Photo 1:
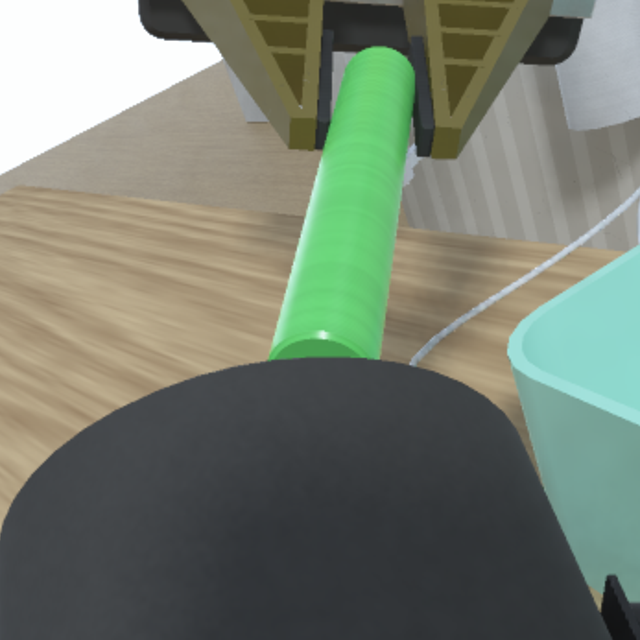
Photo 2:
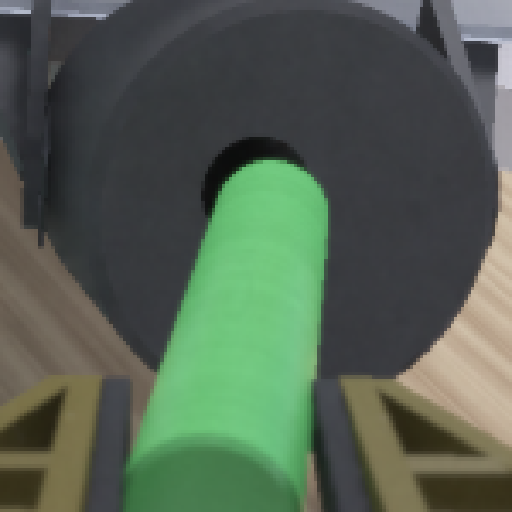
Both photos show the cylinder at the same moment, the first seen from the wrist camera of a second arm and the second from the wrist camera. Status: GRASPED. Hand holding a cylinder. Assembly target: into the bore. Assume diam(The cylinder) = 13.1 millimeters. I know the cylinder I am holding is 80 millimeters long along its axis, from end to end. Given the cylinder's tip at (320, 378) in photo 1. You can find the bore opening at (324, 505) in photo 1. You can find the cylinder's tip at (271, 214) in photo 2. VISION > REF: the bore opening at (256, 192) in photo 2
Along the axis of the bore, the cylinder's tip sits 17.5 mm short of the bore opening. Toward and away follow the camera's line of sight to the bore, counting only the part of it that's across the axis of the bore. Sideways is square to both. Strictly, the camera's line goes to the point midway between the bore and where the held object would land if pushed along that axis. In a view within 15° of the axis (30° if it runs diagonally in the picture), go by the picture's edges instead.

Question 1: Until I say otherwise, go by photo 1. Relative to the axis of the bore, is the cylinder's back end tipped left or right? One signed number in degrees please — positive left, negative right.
-18
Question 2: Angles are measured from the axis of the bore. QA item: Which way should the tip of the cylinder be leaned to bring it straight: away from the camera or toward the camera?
The tip should be leaned 10° away from the camera.
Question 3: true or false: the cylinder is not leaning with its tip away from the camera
true
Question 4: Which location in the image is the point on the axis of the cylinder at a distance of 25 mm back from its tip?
(344, 257)
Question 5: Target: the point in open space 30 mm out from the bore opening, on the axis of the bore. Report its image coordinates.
(273, 311)
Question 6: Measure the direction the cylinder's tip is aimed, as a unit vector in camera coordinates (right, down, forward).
[-0.14, 0.68, -0.72]
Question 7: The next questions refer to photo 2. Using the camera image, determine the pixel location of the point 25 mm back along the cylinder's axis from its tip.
(258, 279)
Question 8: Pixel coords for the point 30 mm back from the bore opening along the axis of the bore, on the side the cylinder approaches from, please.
(335, 238)
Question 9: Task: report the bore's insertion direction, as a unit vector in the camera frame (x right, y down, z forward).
[-0.19, -0.21, 0.96]
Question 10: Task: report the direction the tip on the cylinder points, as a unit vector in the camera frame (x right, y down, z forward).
[0.15, -0.30, 0.94]
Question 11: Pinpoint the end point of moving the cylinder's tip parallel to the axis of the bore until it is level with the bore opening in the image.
(231, 189)
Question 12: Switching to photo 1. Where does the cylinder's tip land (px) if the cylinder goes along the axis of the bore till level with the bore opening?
(355, 498)
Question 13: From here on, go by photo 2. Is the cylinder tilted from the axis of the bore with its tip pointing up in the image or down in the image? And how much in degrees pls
15 degrees up
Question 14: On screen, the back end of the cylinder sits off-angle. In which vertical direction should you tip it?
Up
